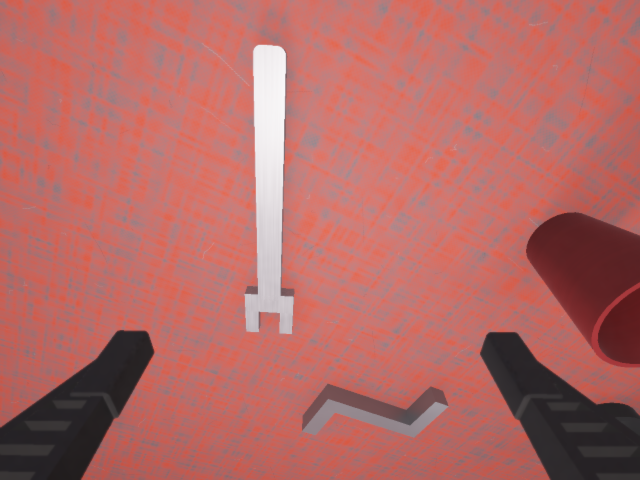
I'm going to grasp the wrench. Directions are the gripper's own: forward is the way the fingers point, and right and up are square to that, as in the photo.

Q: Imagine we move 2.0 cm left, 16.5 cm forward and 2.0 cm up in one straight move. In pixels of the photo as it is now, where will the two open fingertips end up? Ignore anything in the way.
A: (223, 141) and (358, 142)

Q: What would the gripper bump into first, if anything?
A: Nothing

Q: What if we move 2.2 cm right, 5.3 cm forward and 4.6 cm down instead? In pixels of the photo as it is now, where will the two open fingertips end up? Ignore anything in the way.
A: (266, 327) and (456, 328)

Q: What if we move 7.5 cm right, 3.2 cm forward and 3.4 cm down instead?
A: (383, 343) and (605, 344)

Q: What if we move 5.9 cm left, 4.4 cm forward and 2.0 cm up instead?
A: (33, 212) and (286, 214)
